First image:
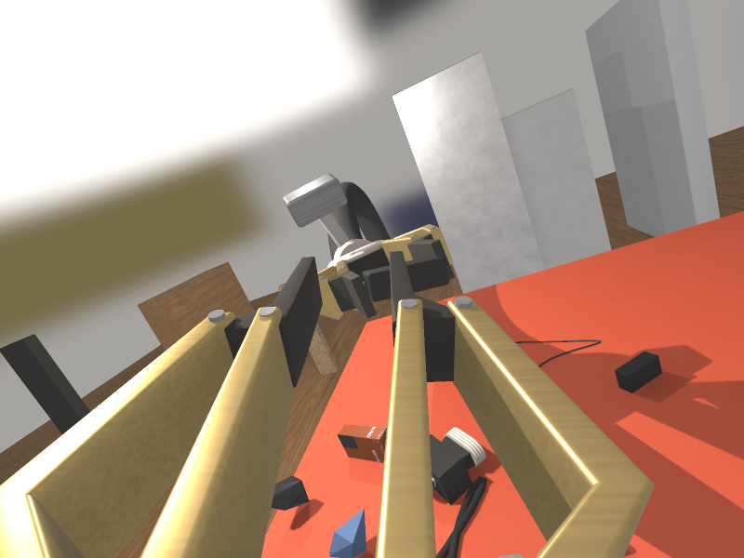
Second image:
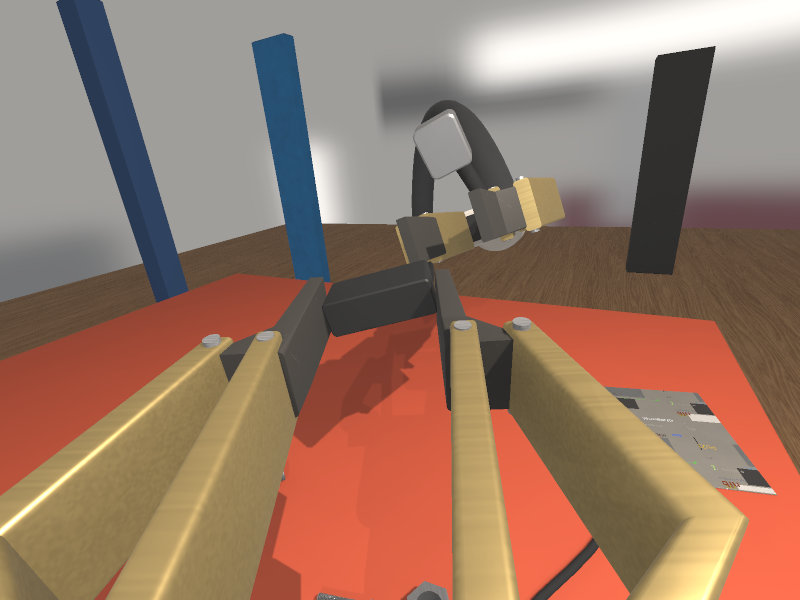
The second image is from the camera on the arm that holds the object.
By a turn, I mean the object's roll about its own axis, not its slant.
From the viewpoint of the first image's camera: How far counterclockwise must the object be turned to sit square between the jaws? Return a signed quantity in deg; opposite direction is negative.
12
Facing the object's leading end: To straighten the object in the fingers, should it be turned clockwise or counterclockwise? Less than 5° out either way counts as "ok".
counterclockwise
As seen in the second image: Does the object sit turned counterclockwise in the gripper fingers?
yes
